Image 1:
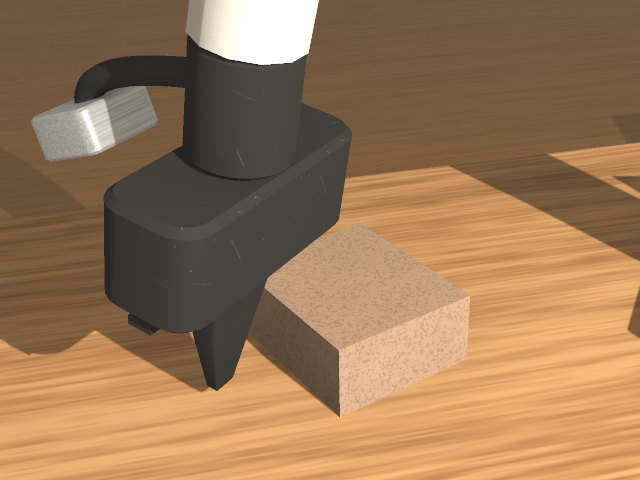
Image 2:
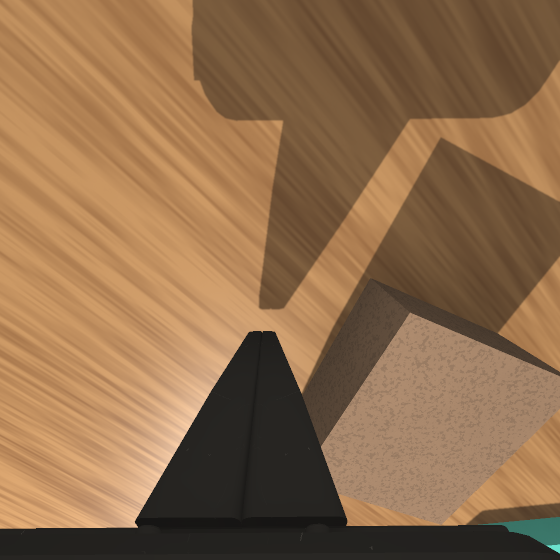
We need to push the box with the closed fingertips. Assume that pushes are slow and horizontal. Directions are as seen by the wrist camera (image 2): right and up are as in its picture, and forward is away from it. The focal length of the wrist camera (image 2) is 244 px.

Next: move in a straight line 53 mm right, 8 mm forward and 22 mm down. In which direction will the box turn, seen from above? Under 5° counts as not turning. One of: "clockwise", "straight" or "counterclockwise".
straight

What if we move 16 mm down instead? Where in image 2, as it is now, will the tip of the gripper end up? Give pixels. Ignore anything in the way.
(262, 365)

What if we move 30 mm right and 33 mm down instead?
(318, 396)

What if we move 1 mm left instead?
(259, 335)
